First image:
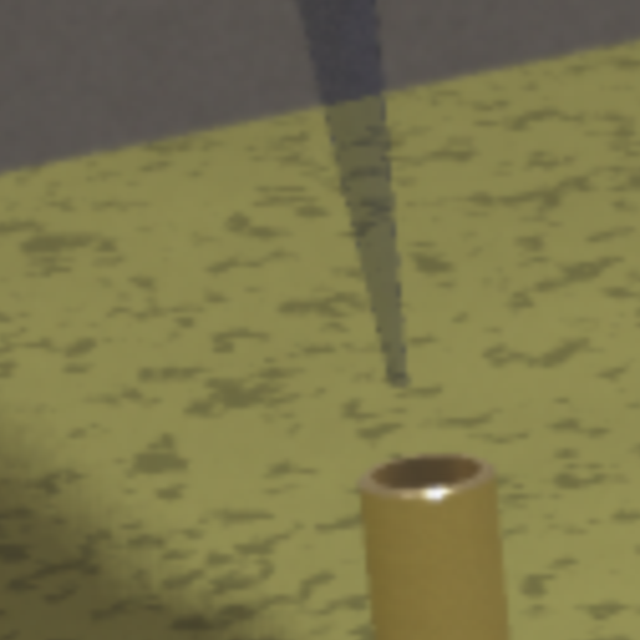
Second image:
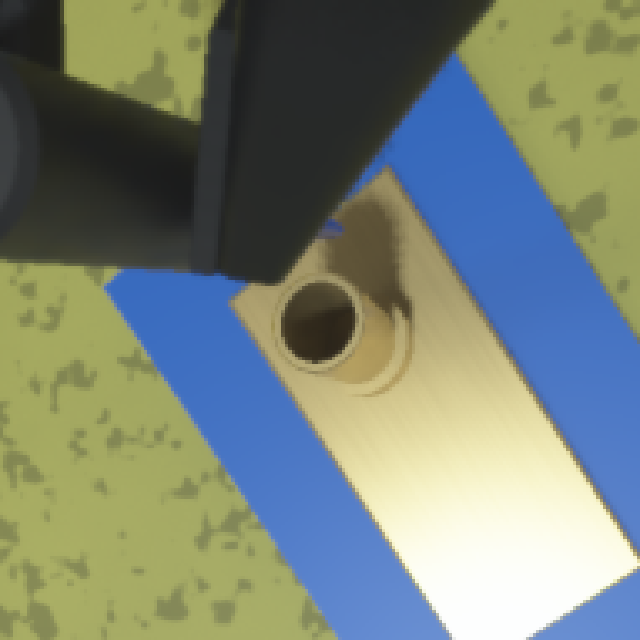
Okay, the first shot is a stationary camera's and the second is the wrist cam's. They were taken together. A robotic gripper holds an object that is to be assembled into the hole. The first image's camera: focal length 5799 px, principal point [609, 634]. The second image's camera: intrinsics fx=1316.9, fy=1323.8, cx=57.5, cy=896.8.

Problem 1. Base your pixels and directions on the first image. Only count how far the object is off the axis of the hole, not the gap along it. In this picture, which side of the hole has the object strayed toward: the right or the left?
It has strayed toward the left.

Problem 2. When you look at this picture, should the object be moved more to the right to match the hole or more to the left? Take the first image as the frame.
right

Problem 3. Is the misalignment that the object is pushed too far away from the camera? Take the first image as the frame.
Yes

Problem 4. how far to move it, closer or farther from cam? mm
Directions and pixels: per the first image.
closer, 10.9 mm

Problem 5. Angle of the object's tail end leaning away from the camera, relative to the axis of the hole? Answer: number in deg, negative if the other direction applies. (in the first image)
-6.1

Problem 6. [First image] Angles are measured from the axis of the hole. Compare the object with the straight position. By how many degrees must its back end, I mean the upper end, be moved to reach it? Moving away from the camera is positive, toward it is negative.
+6.1°
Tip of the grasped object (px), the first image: [399, 385]
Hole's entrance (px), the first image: [426, 472]
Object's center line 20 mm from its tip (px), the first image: [368, 194]
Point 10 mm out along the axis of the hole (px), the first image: [417, 372]
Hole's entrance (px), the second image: [318, 322]
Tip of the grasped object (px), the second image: [336, 230]
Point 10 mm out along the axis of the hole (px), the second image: [308, 317]
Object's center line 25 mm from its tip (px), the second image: [288, 220]
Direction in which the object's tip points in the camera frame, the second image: [0.40, -0.38, 0.84]
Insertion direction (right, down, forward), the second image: [0.31, -0.32, 0.90]
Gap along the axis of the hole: 0.0057 m
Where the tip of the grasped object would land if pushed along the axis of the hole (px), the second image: [341, 236]
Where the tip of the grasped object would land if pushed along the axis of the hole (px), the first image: [404, 441]

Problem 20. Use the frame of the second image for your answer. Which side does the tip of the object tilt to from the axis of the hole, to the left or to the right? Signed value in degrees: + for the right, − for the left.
5.5

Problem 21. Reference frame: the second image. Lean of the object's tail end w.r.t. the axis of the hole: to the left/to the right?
Left
